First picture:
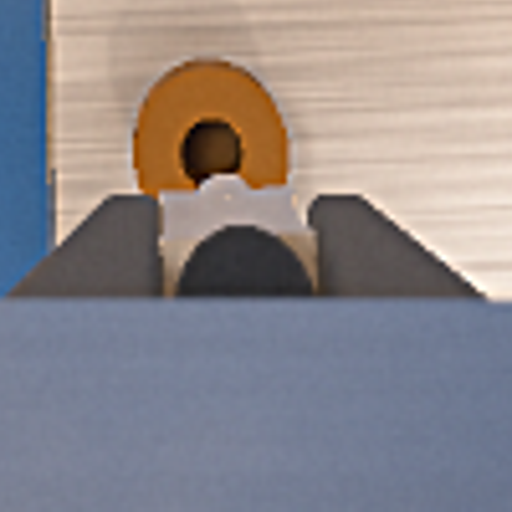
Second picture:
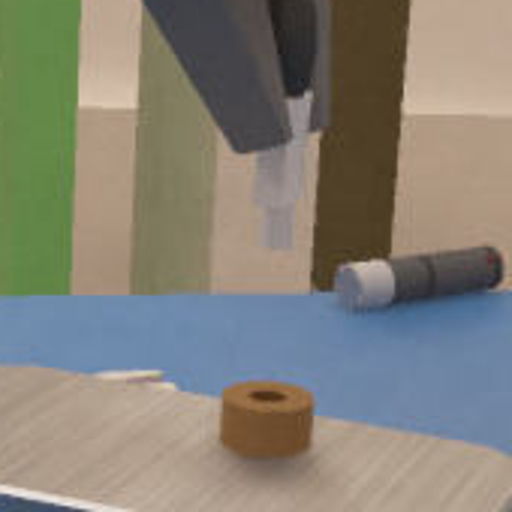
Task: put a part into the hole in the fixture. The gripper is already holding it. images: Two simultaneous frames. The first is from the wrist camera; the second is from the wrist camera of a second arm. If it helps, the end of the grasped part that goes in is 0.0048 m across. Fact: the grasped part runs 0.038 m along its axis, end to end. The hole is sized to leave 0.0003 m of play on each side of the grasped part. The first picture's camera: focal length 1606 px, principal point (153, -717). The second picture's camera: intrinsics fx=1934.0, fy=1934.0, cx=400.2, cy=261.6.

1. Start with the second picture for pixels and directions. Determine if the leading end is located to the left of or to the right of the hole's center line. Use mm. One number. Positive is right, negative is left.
-0.3
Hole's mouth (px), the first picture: (211, 154)
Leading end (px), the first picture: (224, 209)
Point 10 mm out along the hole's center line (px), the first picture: (215, 174)
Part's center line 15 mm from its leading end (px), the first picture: (233, 254)
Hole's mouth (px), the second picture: (268, 396)
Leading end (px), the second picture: (275, 246)
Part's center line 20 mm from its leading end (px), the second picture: (284, 110)
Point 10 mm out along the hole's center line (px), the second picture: (272, 331)
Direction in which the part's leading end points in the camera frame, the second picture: [-0.08, 0.96, 0.25]
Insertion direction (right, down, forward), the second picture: [-0.08, 0.96, 0.25]
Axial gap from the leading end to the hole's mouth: 22.9 mm
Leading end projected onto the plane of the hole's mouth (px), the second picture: (266, 396)
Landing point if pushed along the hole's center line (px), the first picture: (213, 157)
